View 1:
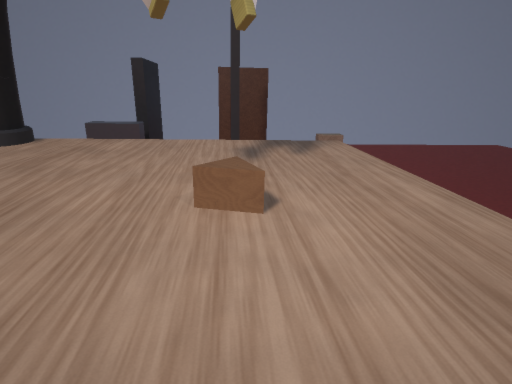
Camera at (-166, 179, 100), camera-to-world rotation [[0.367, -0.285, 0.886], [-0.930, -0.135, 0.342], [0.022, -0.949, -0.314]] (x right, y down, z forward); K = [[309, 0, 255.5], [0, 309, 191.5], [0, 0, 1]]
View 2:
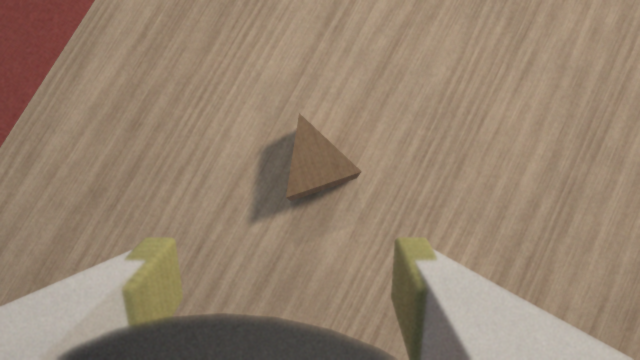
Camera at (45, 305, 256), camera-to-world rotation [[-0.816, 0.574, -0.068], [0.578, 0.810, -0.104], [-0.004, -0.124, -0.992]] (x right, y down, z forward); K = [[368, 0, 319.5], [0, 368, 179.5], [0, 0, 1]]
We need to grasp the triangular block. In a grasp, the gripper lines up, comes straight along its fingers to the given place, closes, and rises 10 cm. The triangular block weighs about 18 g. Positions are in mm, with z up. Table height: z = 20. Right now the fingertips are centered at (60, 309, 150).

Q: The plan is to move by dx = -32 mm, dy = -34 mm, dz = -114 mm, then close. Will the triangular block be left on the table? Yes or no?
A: No

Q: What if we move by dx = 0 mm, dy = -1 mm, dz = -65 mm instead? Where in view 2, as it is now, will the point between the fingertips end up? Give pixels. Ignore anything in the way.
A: (297, 251)

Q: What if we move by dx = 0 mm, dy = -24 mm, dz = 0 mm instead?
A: (239, 200)

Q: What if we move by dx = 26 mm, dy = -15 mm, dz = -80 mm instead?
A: (241, 256)

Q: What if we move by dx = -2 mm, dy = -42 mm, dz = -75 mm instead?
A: (256, 179)
